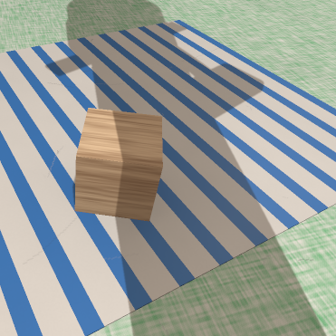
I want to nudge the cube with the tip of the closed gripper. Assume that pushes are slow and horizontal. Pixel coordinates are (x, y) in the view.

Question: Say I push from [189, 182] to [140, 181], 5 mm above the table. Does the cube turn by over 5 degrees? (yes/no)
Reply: no
